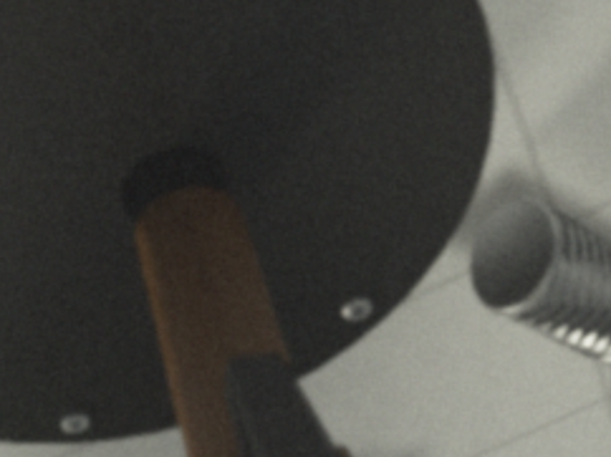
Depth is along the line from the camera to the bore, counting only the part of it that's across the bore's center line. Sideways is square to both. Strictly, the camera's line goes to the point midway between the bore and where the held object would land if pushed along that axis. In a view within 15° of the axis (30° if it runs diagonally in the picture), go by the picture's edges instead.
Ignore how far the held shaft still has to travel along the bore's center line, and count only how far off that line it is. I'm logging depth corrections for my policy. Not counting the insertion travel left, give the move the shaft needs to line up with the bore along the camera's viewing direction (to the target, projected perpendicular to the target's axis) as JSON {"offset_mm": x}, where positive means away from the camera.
{"offset_mm": -3.8}
